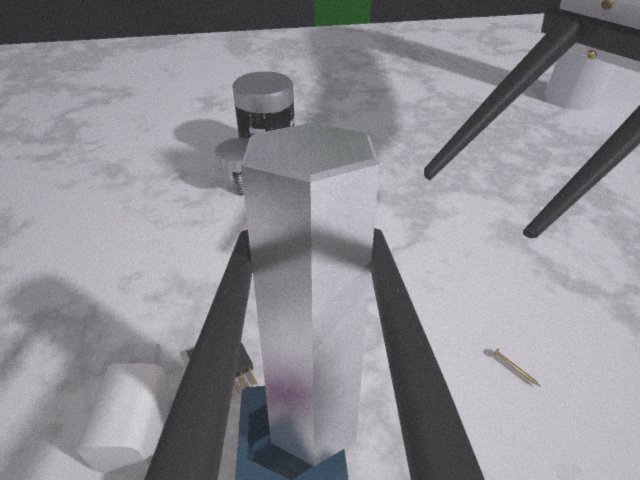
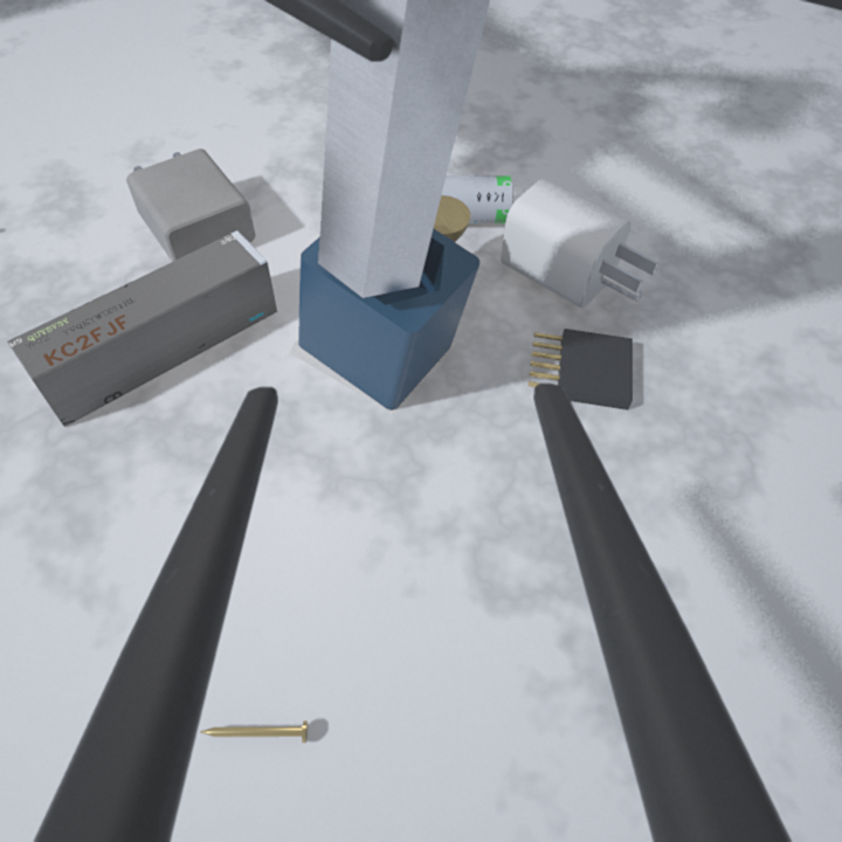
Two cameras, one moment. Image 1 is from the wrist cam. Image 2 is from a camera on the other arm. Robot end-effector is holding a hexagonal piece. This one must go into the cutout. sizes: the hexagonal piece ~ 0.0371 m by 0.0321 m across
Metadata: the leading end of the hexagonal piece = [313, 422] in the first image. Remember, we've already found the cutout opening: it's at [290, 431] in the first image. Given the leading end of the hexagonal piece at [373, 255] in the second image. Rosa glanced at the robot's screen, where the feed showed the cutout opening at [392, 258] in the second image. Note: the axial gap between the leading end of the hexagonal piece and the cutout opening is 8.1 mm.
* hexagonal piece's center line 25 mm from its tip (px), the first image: [313, 381]
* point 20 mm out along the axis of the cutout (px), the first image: [288, 401]
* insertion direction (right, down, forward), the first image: [0.00, 0.83, 0.56]
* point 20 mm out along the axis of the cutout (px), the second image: [400, 216]
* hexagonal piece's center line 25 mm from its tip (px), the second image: [382, 198]
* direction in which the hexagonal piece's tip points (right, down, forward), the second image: [-0.16, 0.48, 0.86]
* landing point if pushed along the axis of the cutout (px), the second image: [371, 272]
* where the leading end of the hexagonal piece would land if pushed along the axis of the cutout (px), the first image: [313, 434]

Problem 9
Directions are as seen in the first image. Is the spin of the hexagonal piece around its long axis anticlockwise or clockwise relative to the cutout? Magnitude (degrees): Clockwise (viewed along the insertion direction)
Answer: 4° clockwise

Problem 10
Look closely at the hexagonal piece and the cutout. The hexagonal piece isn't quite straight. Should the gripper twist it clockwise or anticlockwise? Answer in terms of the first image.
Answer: anticlockwise

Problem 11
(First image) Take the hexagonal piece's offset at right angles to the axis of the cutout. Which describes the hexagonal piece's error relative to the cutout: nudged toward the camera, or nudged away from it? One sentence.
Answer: It's nudged toward the camera.

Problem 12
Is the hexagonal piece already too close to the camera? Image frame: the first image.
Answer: Yes
